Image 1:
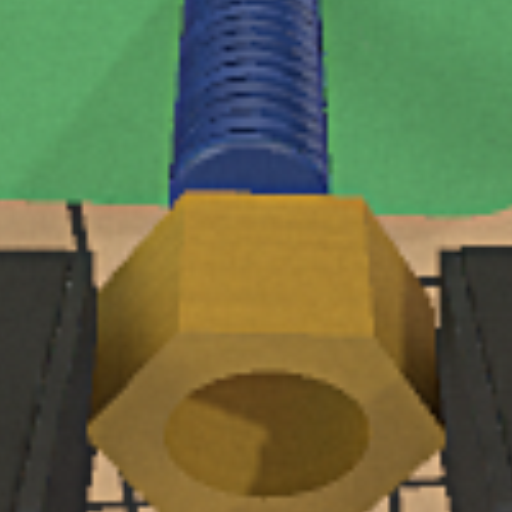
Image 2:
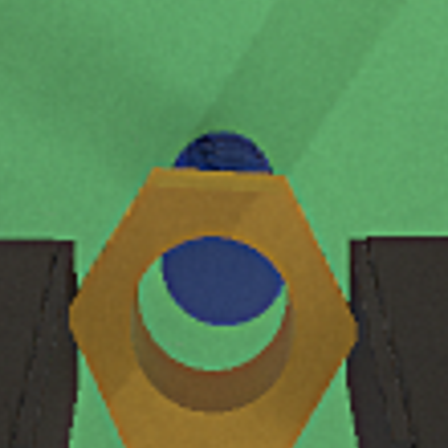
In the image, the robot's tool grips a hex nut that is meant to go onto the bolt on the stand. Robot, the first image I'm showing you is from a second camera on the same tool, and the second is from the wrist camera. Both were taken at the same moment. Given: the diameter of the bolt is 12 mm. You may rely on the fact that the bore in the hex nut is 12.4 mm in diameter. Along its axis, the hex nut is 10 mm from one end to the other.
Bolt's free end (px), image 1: [250, 208]
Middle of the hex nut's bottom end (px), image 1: [265, 291]
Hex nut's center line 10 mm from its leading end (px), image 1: [267, 433]
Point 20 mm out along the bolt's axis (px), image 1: [247, 455]
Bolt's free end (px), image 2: [224, 262]
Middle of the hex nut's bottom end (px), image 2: [212, 290]
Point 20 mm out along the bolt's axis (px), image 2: [228, 354]
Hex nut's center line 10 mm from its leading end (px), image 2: [212, 323]
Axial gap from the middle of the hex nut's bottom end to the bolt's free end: 7.5 mm
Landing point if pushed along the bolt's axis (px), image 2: [212, 260]
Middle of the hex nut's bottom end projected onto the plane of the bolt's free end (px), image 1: [265, 209]
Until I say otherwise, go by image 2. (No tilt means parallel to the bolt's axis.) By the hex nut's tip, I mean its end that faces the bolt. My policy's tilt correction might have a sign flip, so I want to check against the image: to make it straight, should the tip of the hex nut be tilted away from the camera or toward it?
The tip should be tilted toward the camera.
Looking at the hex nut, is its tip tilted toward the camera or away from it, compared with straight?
away
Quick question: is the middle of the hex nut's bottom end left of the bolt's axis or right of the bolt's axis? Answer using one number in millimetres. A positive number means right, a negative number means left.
-1.1
